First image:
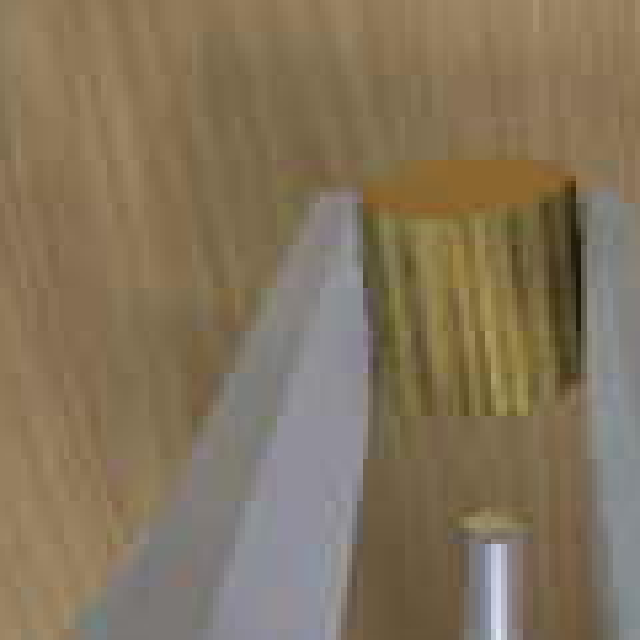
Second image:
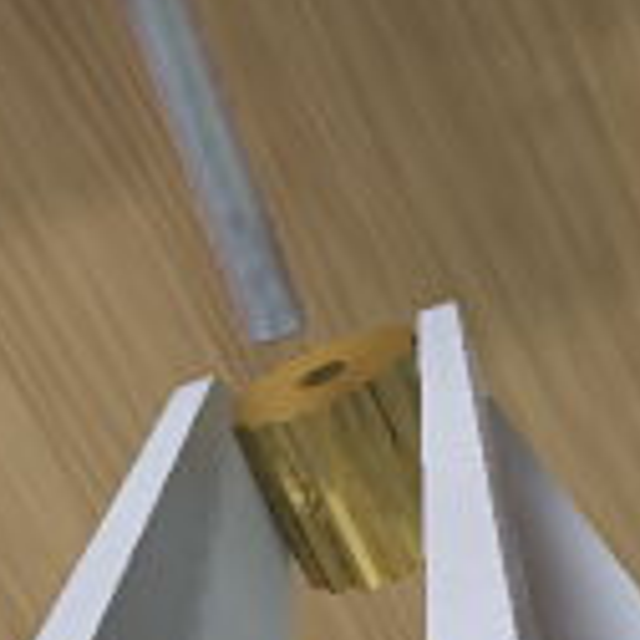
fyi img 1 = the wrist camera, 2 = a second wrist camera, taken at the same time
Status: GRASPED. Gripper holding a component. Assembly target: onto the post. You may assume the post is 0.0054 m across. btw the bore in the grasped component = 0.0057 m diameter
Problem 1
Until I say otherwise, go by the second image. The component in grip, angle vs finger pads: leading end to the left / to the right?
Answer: Left

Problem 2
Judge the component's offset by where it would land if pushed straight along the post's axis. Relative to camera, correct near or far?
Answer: Near

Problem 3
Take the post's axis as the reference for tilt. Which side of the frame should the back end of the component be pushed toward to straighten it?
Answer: Left
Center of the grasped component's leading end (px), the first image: (485, 374)
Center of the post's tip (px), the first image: (489, 523)
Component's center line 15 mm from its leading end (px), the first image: (466, 220)
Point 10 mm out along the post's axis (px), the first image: (488, 419)
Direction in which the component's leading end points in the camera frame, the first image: [0.10, 0.92, 0.38]
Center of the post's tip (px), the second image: (279, 334)
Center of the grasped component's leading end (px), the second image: (321, 374)
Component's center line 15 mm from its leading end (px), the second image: (385, 509)
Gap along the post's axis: 8.4 mm
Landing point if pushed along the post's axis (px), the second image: (291, 291)
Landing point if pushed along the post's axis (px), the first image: (486, 456)

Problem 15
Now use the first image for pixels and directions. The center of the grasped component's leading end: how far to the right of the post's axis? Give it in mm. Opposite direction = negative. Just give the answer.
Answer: -0.2
